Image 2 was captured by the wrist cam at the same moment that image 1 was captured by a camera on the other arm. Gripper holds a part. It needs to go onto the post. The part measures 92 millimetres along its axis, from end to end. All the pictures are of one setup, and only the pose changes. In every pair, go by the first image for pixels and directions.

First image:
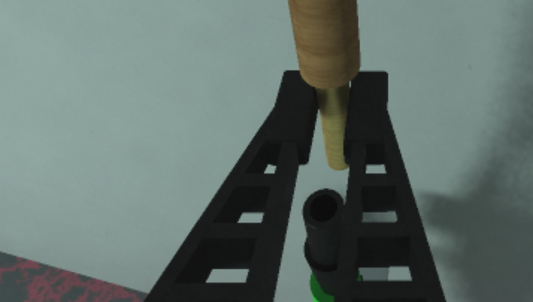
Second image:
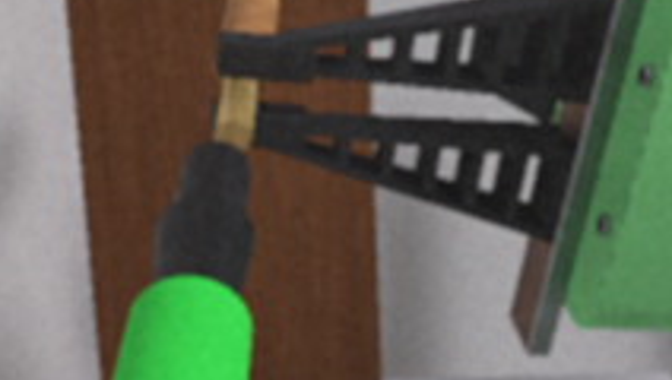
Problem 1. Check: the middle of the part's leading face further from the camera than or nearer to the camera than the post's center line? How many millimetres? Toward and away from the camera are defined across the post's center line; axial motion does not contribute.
2.9 mm further

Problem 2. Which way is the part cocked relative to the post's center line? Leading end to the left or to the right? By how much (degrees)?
0 deg

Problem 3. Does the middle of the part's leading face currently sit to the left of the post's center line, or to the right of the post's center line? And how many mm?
6.1 mm left

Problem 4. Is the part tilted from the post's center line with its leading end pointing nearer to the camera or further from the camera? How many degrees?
0 deg

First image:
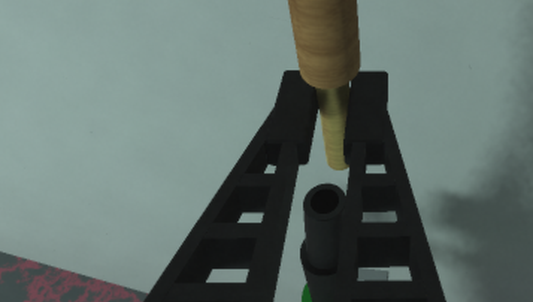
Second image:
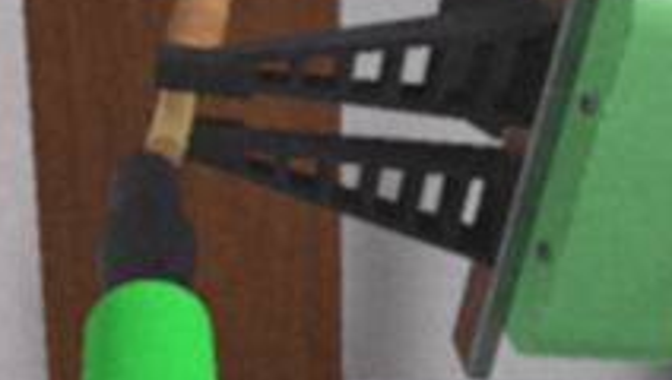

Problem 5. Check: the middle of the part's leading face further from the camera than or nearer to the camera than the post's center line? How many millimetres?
2.2 mm further

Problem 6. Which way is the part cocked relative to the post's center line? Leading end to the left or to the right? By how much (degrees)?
4 deg right

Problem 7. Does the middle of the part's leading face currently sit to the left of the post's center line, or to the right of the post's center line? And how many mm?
5.4 mm left

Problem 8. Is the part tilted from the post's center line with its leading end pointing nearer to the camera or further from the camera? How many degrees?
7 deg further

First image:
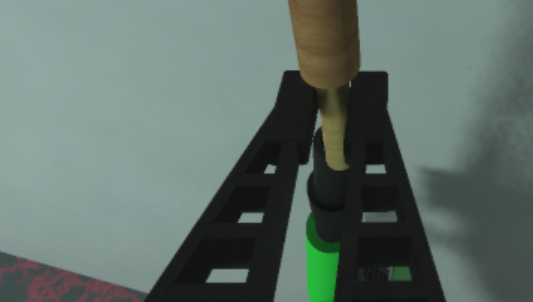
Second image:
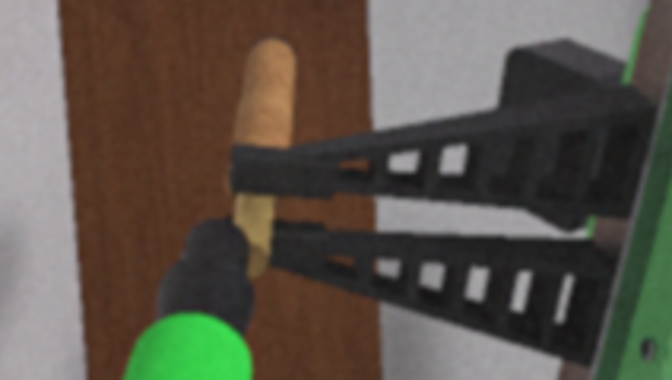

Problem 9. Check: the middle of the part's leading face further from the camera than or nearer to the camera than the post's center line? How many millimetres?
5.5 mm further

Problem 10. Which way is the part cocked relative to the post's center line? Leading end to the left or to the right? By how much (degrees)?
5 deg right

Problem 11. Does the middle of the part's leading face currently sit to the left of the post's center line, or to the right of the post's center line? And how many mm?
0.6 mm left

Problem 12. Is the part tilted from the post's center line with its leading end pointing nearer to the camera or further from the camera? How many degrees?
2 deg nearer

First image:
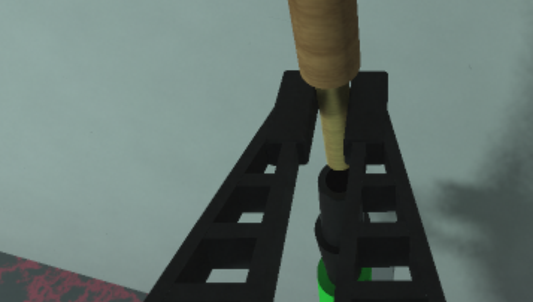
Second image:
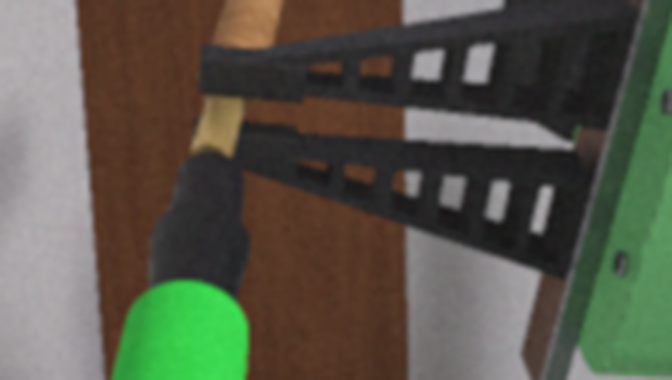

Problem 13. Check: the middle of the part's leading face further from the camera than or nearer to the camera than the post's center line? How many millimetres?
1.2 mm nearer

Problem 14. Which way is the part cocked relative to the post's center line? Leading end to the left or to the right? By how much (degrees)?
3 deg right

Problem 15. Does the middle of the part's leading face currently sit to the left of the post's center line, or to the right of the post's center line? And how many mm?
0.6 mm left

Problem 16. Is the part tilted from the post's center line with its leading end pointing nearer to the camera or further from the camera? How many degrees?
3 deg further
